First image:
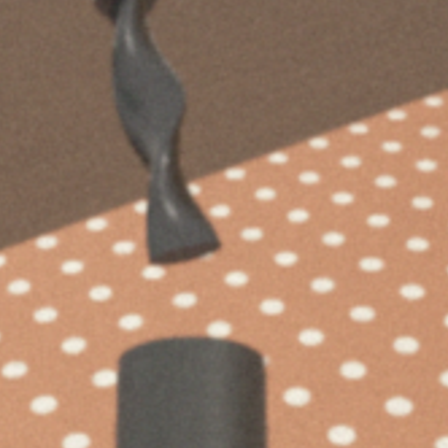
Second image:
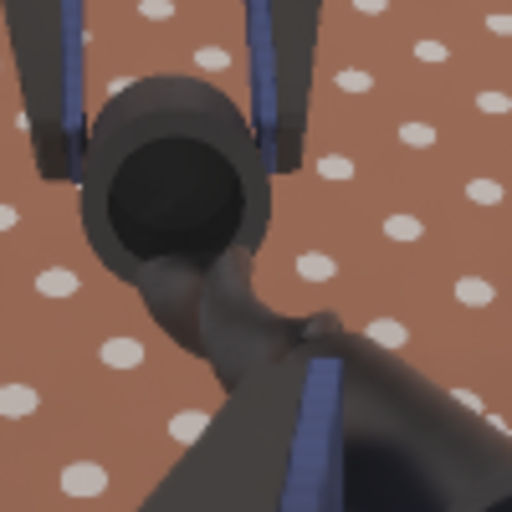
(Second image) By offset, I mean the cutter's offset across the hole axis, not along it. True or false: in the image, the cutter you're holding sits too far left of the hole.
False

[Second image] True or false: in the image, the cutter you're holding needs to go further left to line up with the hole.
True

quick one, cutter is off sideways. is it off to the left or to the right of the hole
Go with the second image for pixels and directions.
to the right

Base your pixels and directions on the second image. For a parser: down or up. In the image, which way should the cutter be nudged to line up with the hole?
up

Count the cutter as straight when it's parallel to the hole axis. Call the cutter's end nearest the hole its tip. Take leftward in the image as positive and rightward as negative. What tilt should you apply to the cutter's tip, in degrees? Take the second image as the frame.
-12°
